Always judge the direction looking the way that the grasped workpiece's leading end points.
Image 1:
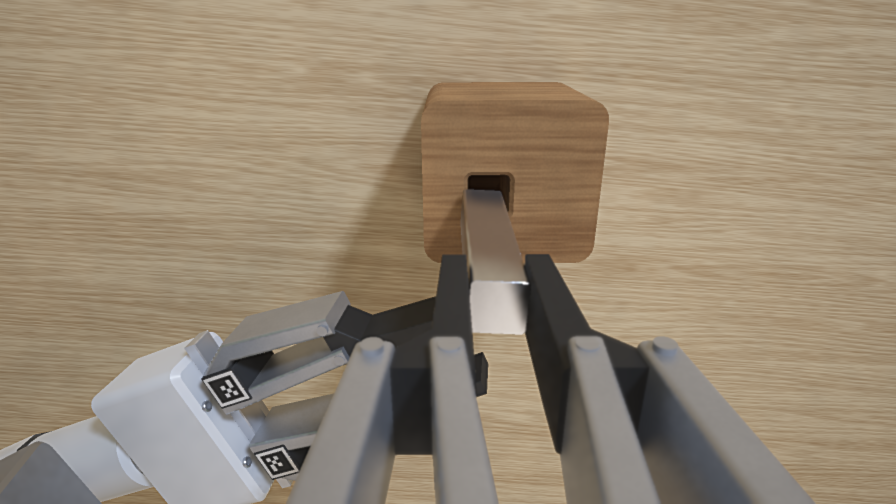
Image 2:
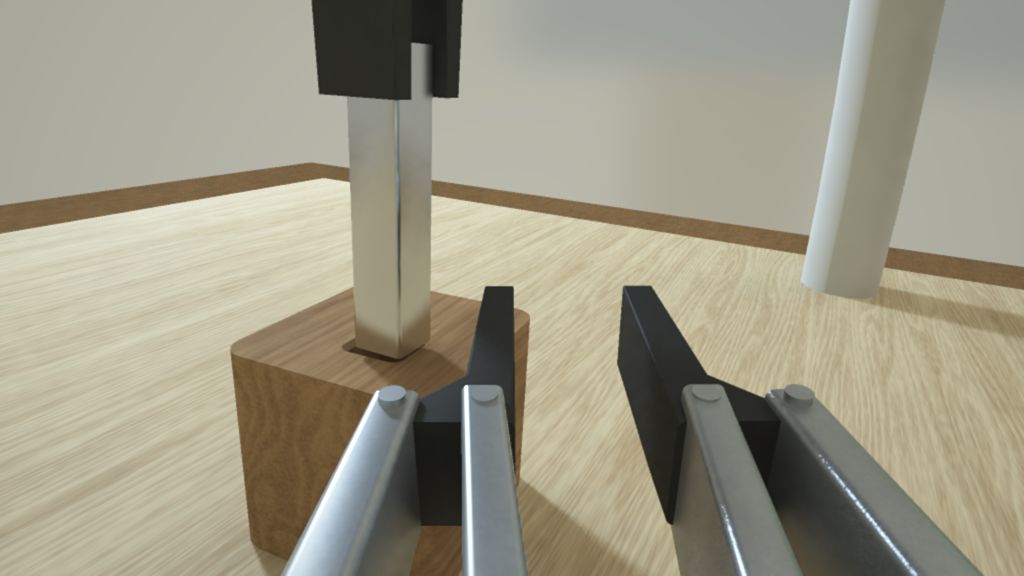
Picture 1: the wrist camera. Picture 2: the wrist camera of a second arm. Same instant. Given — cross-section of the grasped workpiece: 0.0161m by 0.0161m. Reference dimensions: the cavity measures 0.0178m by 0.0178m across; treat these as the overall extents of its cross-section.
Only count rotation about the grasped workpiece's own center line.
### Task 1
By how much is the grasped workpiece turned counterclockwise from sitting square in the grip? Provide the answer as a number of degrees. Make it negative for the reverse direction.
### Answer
-3.1
